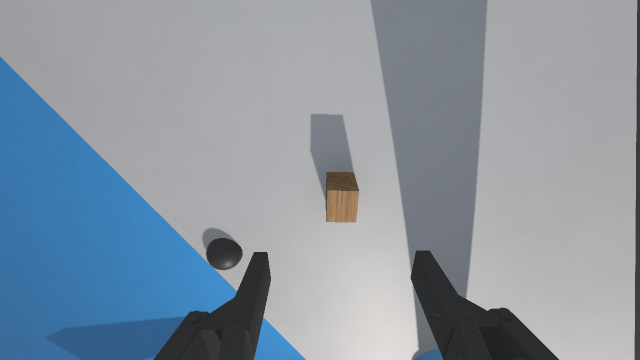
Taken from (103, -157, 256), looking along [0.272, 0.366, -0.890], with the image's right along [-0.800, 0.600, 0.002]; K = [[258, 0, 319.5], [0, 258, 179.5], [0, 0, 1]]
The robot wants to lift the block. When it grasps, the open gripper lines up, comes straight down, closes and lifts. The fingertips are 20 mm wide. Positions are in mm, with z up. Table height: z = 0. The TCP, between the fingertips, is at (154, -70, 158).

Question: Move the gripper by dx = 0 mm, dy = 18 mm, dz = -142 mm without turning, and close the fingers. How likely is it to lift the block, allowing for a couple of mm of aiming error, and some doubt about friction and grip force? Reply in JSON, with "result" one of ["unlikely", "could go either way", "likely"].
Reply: {"result": "could go either way"}

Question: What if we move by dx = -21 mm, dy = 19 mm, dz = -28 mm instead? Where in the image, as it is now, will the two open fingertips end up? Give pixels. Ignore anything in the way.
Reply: (322, 235) and (442, 234)

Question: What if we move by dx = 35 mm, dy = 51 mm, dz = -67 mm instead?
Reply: (292, 260) and (378, 259)
